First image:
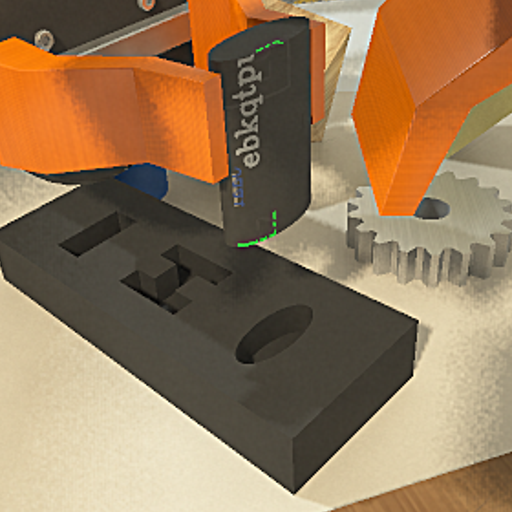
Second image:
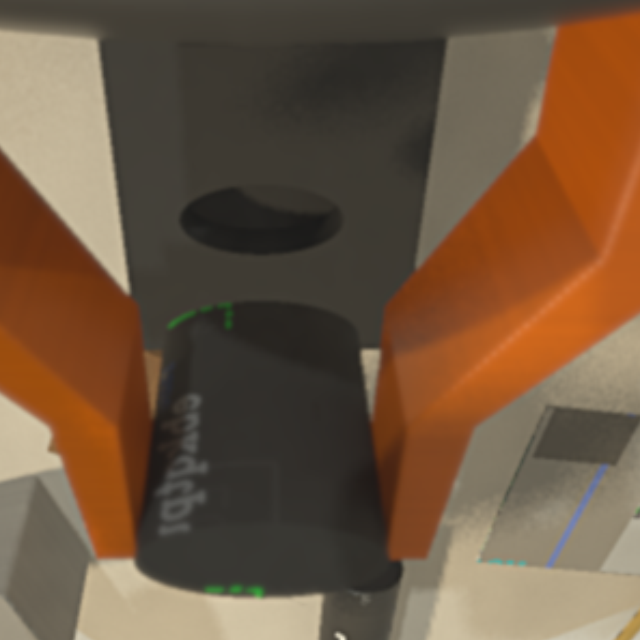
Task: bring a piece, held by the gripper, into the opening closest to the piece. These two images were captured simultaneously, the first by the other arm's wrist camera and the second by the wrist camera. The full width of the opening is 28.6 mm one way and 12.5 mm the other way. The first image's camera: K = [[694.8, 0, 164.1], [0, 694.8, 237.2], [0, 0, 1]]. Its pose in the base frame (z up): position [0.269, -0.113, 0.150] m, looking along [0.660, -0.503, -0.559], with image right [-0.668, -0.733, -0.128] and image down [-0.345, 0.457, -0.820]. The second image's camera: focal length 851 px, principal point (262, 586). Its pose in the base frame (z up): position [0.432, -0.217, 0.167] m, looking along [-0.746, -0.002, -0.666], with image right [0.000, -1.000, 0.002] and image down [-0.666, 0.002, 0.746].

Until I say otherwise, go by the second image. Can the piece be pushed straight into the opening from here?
Yes. It's lined up and straight, so push it straight in.
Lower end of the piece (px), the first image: (269, 218)
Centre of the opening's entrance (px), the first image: (275, 333)
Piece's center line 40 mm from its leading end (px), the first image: (261, 57)
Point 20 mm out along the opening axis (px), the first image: (271, 274)
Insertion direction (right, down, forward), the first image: [0.13, 0.82, 0.56]
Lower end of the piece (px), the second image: (262, 339)
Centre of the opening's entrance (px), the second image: (261, 221)
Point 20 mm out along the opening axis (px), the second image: (261, 279)
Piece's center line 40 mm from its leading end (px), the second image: (262, 535)
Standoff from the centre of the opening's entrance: 37.1 mm
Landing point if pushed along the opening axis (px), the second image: (261, 221)
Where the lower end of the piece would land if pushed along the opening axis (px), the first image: (275, 333)
